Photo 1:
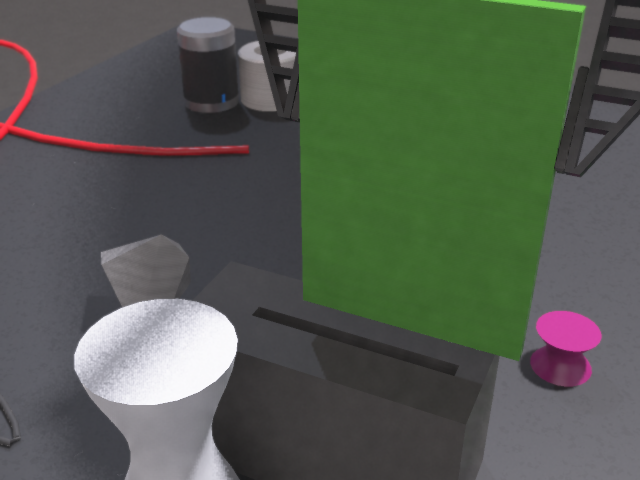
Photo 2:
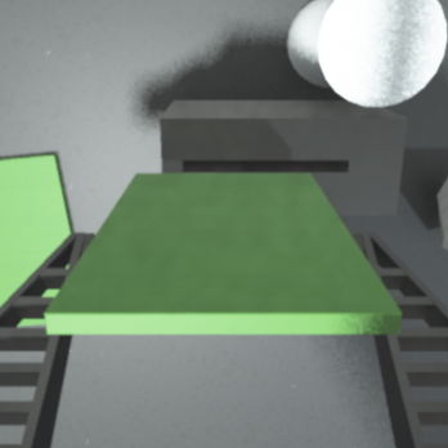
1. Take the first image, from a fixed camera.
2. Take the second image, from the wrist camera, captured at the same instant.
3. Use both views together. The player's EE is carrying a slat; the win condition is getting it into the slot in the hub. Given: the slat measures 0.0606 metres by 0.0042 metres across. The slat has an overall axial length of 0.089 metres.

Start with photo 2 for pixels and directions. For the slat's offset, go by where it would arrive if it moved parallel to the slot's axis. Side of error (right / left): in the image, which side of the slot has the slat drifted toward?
Left
